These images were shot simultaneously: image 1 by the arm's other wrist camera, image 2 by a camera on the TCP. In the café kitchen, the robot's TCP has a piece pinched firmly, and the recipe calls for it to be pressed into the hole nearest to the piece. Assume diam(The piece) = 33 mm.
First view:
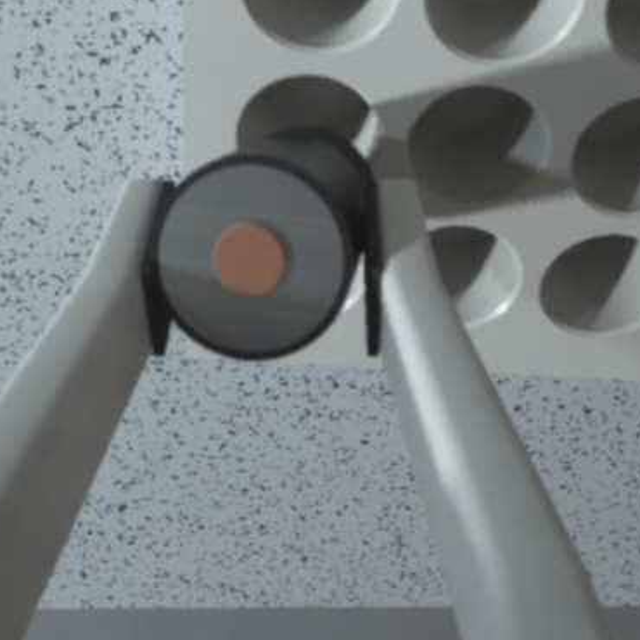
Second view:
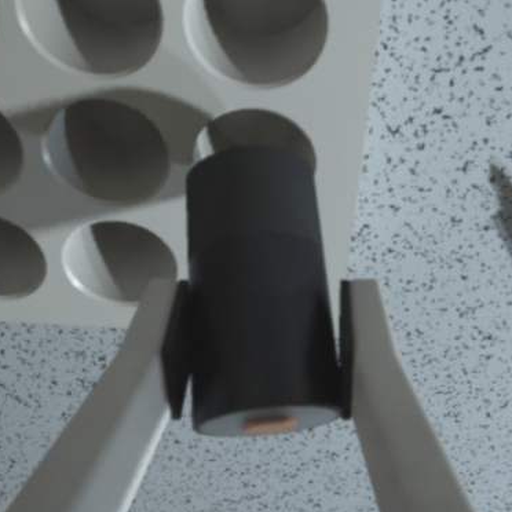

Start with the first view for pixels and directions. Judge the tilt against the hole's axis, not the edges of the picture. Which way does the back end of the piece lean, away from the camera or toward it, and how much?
Toward the camera, 26 degrees.

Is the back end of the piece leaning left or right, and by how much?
Left, 8°

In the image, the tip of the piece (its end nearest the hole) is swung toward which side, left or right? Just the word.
right

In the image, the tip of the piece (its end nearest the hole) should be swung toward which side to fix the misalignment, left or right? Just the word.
left

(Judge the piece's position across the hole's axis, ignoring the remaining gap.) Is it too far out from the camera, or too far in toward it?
Too far out from the camera, 5.5 mm.
